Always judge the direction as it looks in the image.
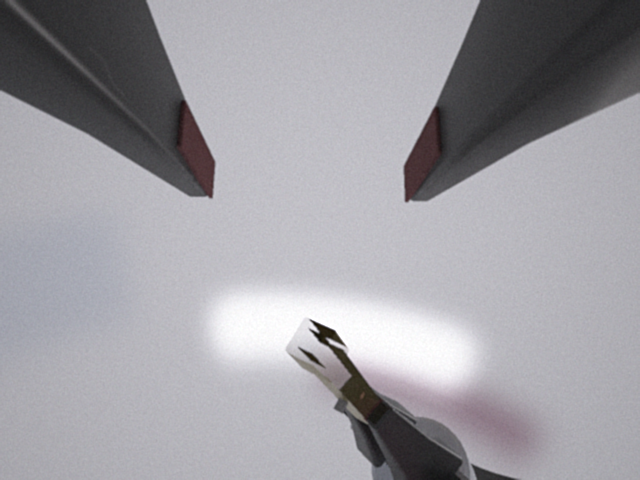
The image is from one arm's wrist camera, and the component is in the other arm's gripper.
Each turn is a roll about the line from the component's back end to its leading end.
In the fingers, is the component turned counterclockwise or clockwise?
Counterclockwise
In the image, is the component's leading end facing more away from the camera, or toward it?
Toward
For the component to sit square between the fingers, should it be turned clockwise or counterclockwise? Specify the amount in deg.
14° clockwise
